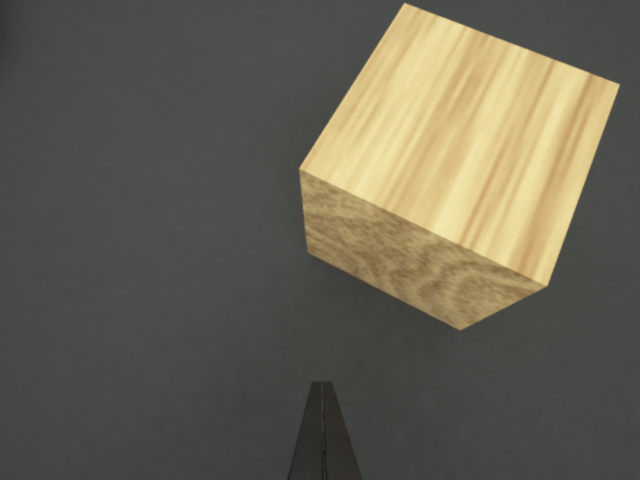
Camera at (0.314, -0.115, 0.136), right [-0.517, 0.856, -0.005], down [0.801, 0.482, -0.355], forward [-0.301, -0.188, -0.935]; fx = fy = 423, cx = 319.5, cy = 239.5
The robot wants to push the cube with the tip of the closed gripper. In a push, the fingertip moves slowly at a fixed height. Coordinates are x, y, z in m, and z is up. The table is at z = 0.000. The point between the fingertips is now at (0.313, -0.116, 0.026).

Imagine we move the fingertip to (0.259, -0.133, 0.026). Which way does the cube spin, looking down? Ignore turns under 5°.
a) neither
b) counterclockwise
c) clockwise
c

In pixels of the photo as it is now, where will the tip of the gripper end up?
(365, 193)

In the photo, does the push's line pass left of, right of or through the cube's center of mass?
Left of it

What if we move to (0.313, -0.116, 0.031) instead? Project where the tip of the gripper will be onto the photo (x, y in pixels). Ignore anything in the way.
(322, 394)

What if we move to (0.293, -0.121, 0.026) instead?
(344, 311)
